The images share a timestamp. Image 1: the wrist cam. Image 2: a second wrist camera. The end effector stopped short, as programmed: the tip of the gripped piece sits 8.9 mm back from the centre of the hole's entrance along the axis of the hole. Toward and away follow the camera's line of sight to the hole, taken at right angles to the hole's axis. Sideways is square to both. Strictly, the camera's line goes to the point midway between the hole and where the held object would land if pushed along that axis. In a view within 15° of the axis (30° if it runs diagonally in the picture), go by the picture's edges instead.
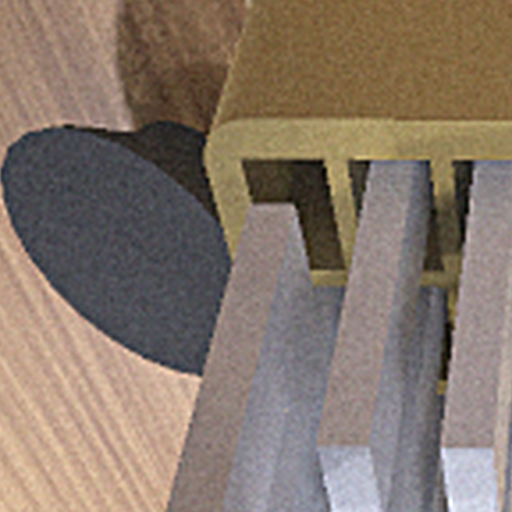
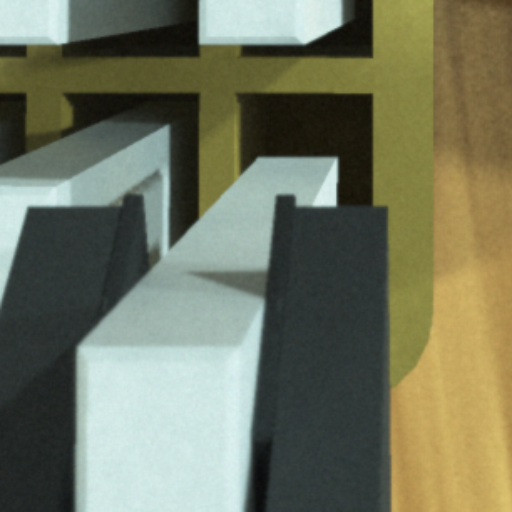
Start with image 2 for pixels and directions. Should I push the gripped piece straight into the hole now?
Yes. It's lined up and straight, so push it straight in.
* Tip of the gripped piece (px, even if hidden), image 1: (282, 245)
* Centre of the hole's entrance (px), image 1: (295, 216)
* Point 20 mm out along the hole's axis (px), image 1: (273, 307)
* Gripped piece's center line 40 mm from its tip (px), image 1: (232, 450)
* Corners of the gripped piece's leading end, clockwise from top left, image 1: (253, 205), (292, 206), (310, 282), (273, 281)
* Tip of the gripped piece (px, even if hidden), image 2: (297, 246)
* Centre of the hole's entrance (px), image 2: (303, 210)
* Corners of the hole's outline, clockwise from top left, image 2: (234, 92), (373, 93), (372, 328), (233, 327)
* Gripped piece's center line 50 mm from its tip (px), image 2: (243, 358)
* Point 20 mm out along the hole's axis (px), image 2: (287, 239)
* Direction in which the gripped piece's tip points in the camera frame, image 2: [0.01, 0.05, 1.00]
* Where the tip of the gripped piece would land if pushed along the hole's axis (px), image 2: (304, 232)
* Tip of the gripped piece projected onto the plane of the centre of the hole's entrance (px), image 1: (292, 205)
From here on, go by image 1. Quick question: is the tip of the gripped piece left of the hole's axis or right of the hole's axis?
Left
